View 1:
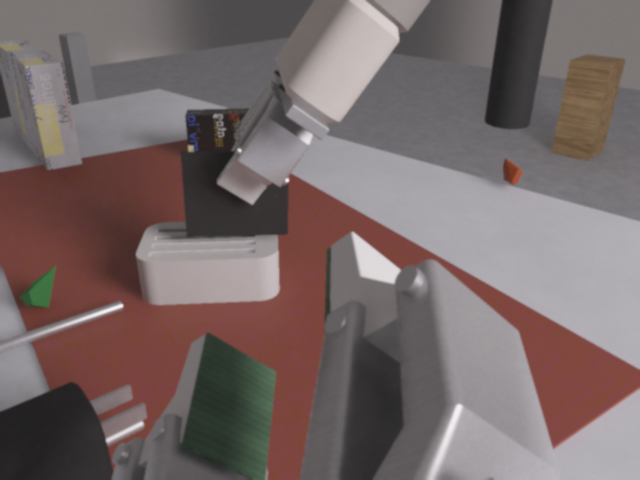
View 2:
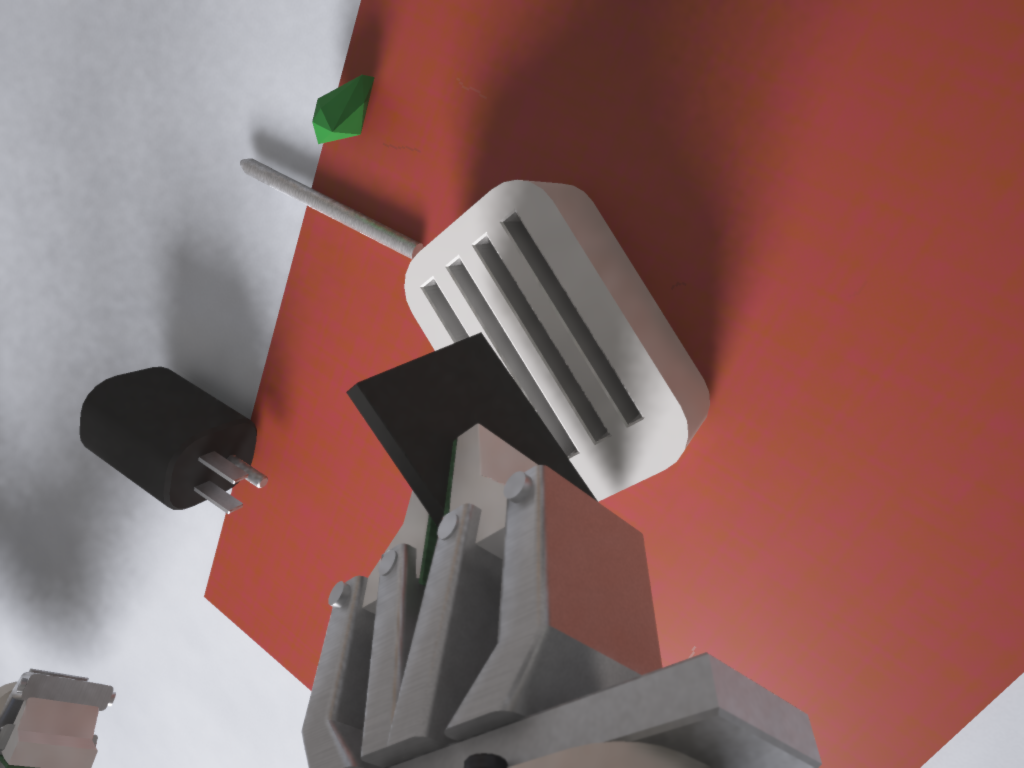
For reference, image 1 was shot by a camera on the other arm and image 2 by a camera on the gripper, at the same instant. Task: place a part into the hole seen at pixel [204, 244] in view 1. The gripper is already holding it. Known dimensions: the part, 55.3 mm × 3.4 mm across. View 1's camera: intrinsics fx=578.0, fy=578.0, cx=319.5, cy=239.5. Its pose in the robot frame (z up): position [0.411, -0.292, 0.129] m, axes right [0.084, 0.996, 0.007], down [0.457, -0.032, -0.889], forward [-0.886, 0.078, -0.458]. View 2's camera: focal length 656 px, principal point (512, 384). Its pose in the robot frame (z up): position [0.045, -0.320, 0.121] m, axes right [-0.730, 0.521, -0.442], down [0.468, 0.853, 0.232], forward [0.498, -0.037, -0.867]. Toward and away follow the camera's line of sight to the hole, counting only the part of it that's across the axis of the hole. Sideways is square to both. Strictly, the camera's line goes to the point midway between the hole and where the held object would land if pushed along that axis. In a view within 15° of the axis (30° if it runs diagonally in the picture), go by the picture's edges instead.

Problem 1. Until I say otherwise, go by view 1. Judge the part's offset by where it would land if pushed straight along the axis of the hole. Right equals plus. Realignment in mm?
-19 mm
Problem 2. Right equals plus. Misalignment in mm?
19 mm
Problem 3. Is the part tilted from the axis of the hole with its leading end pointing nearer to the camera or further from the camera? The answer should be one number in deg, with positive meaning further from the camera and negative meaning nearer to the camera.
0
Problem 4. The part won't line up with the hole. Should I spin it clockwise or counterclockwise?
Spin it 3° clockwise.
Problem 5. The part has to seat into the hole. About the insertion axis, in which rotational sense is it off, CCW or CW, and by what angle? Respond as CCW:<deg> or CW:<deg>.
CCW:3
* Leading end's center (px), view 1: (237, 234)
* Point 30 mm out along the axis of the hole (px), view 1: (199, 194)
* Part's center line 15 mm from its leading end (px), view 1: (237, 209)
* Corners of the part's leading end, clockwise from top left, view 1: (187, 234), (287, 232), (287, 234), (186, 237)
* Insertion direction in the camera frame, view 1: [-0.01, 0.89, 0.46]
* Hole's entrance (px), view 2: (511, 358)
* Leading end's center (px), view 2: (542, 430)
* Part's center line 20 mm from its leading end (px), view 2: (506, 461)
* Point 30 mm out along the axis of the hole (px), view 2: (447, 386)
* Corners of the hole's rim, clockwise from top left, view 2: (447, 266), (458, 257), (577, 452), (564, 458)
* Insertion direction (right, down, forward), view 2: [0.44, -0.23, 0.87]
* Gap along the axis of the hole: 5 mm
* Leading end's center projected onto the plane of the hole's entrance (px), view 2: (551, 424)
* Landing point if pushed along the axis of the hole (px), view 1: (238, 243)
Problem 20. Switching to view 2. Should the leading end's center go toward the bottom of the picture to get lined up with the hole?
No
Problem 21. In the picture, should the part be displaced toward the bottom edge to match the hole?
No
